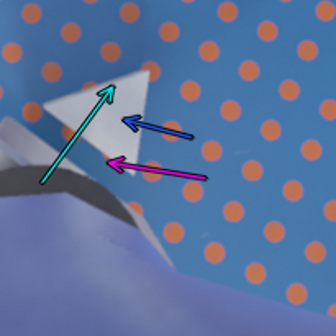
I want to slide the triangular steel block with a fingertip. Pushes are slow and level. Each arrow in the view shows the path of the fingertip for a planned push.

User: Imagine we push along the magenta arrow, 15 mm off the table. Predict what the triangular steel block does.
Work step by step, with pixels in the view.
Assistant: The push goes from (205, 178) to (109, 162).
In the view, it goes mostly left.
The center of mass is at (106, 115).
The push's line passes below the center of mass.
Pushing left, below the center of mass, turns it clockwise.
Answer: It slides, and turns clockwise by about 35° (seen from above).
